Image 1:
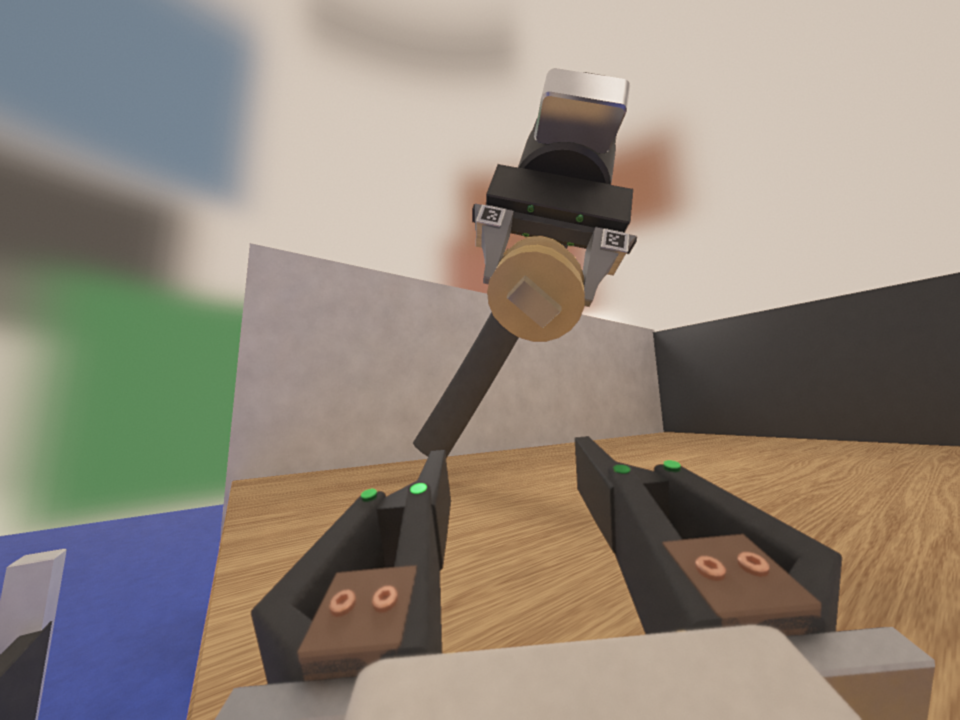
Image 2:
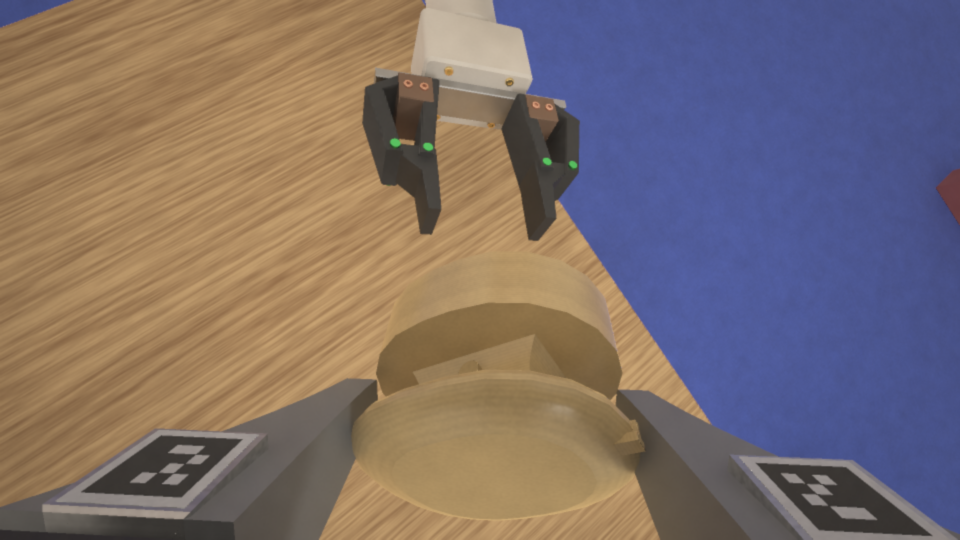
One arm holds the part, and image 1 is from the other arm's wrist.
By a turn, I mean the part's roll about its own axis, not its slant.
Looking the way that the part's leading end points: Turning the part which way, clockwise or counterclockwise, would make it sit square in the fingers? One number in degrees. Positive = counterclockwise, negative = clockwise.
-29
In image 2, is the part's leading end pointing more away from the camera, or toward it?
away
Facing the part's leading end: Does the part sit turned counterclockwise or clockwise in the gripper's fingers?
clockwise
